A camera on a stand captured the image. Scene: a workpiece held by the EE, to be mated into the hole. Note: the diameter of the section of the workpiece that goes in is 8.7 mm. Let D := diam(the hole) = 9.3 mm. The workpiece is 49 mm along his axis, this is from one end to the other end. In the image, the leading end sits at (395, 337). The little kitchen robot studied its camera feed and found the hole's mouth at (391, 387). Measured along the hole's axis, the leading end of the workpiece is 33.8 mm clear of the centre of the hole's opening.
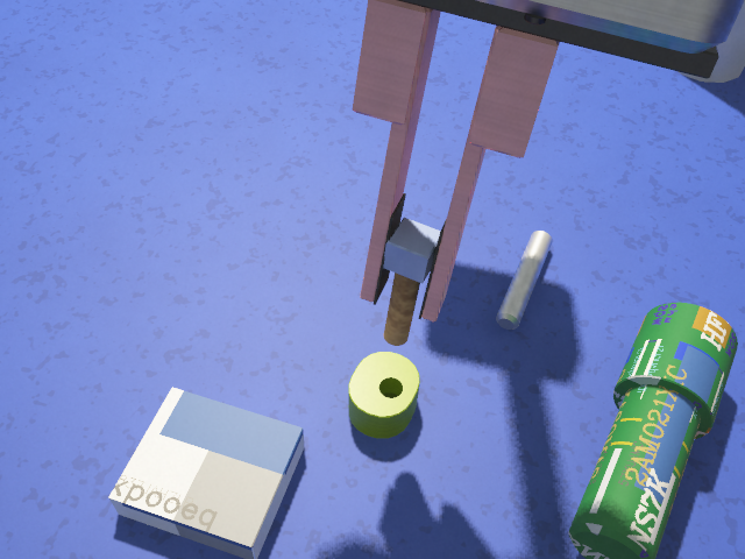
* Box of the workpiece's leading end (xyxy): [385, 330, 405, 345]
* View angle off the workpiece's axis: 40 deg
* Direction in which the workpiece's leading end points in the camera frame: [-0.10, 0.68, 0.72]
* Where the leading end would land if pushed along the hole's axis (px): (390, 388)
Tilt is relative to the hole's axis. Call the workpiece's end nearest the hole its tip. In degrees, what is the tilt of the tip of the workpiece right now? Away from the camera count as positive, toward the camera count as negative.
-5°
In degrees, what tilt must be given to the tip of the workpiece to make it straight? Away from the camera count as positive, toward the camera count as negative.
+5°
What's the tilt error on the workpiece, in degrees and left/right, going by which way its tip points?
4° left
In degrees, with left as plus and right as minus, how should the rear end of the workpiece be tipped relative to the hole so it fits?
+4°
